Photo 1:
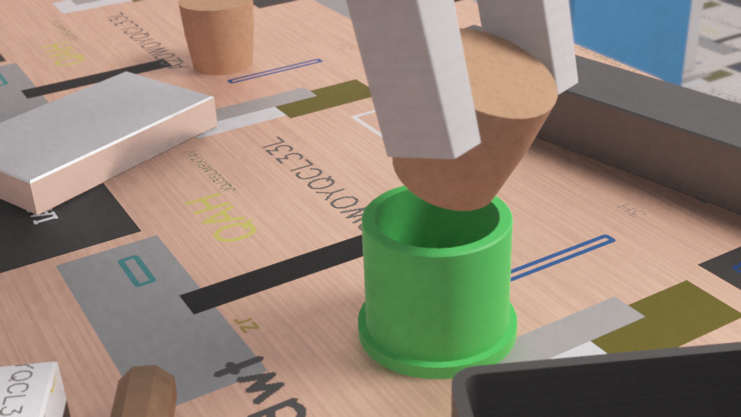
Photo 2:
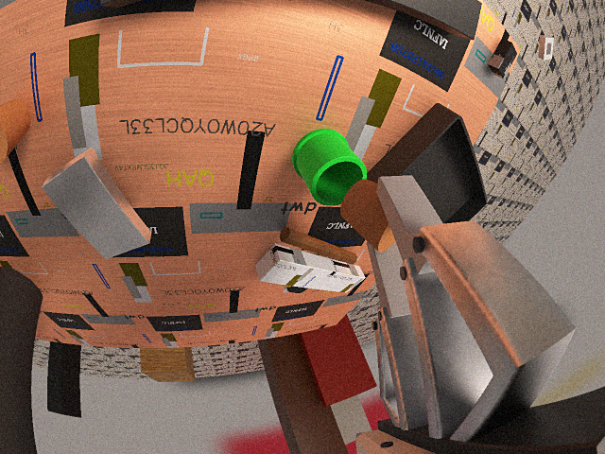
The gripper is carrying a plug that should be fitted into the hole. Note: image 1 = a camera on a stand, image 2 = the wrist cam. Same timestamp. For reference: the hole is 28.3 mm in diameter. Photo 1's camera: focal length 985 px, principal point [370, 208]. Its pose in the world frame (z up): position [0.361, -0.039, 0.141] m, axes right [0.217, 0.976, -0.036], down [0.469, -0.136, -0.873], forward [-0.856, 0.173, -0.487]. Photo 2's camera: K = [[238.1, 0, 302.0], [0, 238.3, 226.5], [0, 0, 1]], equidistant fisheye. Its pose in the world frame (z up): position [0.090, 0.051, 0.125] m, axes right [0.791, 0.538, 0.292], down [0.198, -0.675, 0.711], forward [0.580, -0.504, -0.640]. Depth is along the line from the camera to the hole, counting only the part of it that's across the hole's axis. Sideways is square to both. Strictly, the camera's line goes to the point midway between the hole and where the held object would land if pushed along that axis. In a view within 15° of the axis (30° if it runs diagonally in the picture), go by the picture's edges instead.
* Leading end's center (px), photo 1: [445, 171]
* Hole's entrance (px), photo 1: [436, 215]
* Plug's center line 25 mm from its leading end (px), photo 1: [485, 79]
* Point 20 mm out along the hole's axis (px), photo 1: [436, 134]
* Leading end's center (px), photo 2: [356, 199]
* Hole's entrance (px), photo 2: [340, 183]
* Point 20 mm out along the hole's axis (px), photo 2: [356, 207]
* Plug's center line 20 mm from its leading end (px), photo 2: [386, 219]
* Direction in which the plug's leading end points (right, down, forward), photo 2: [-0.63, -0.55, 0.55]
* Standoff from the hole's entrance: 13 mm
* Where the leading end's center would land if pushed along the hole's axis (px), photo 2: [346, 184]
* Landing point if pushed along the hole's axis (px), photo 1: [445, 224]

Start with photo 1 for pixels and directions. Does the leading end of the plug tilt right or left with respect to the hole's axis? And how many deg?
Left, 18 deg

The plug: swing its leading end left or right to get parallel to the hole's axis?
Right

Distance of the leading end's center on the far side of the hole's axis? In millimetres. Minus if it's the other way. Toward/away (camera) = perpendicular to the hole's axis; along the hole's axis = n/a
-4

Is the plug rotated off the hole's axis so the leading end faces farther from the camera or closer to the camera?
Farther

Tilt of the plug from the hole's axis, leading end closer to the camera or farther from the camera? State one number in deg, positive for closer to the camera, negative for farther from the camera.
-12

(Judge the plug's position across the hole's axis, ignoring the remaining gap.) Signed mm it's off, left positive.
-2 mm

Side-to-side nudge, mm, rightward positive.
-2 mm
